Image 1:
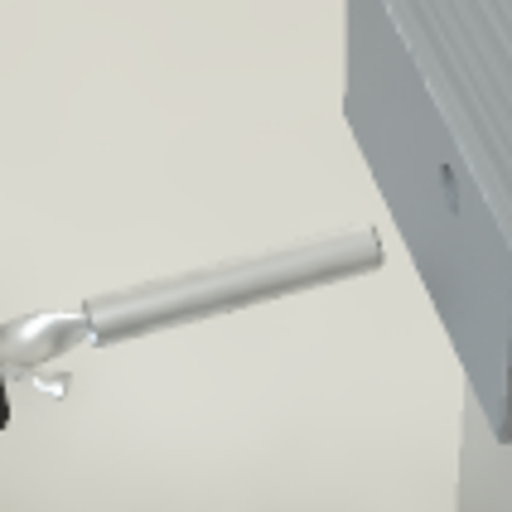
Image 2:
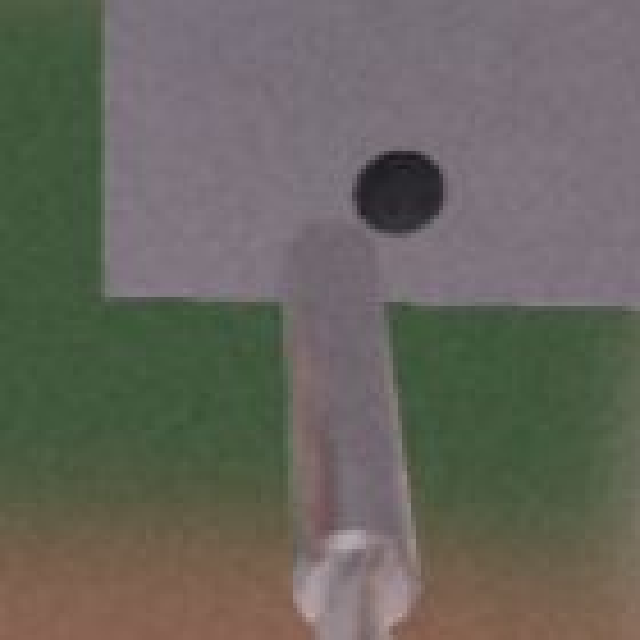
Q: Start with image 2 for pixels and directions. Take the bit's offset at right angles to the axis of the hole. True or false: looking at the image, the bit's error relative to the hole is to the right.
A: False
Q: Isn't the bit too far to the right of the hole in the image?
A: No
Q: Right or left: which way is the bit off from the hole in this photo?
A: It's off to the left.
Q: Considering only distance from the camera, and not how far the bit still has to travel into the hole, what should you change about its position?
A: Move it farther from the camera
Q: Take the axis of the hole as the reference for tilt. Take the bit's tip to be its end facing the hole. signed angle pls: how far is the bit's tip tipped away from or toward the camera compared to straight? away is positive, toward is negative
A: +3°
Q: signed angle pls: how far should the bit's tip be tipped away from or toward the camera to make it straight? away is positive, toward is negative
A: -3°
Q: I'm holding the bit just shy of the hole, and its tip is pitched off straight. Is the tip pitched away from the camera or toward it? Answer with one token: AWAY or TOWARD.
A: AWAY
